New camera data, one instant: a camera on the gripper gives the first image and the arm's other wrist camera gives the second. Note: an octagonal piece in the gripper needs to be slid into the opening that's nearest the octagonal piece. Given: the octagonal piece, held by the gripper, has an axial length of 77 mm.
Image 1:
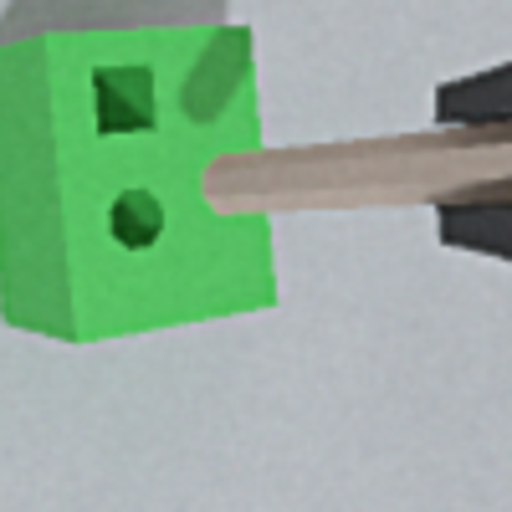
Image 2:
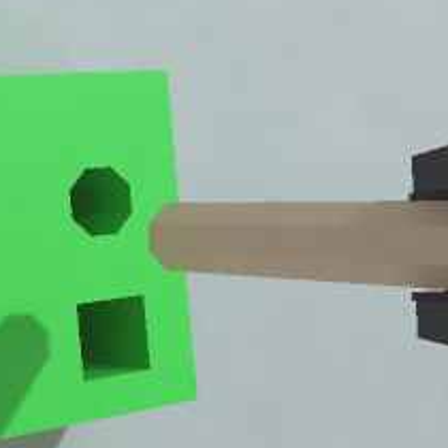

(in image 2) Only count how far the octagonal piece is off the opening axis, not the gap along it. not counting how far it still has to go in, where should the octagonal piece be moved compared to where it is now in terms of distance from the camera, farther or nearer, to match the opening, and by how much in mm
farther, 3 mm
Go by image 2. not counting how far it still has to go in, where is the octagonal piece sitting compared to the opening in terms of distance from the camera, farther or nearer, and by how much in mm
nearer, 3 mm
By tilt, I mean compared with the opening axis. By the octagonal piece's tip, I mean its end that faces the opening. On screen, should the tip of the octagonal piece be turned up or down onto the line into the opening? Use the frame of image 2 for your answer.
down
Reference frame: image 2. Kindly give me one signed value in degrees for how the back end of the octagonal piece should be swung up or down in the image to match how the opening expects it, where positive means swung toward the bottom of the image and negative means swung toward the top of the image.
-2°
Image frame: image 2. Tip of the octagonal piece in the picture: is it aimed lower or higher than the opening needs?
higher
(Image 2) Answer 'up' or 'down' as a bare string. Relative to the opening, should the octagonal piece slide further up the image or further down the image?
up
